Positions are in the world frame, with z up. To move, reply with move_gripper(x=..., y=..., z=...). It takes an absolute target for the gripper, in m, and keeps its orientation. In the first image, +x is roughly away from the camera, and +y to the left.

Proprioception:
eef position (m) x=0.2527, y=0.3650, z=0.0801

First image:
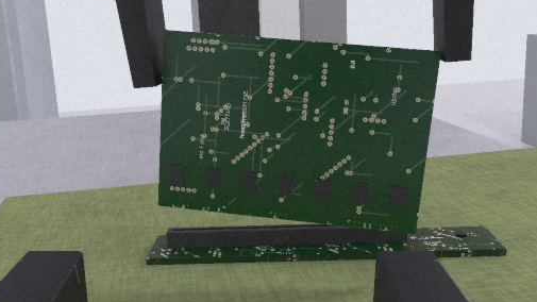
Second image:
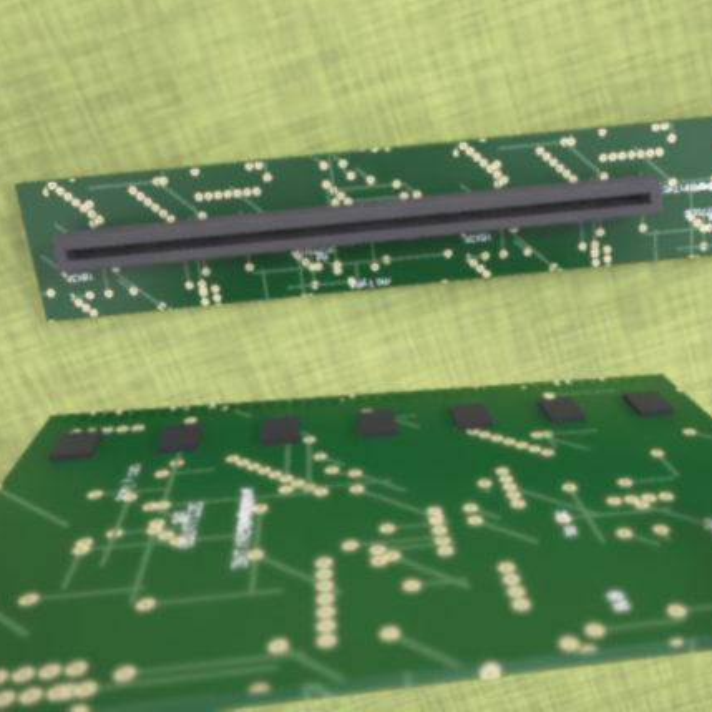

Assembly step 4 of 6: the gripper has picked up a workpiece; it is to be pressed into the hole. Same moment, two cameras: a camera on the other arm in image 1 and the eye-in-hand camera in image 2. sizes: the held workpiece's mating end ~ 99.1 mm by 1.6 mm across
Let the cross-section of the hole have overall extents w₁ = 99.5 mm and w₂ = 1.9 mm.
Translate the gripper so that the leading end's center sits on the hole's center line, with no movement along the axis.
move_gripper(x=0.2785, y=0.3647, z=0.0801)
